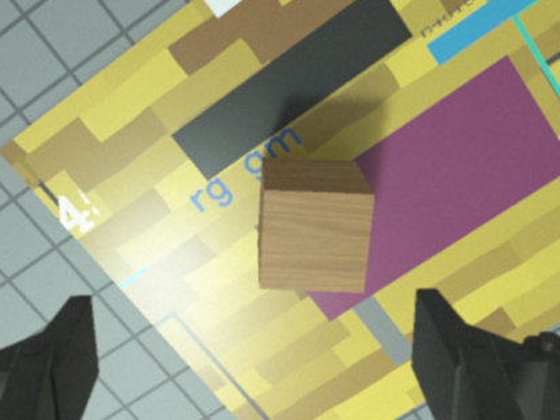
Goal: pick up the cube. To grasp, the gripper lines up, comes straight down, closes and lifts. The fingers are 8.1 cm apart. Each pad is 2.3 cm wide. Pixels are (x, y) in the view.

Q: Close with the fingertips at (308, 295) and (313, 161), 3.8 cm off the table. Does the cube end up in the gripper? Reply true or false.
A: true
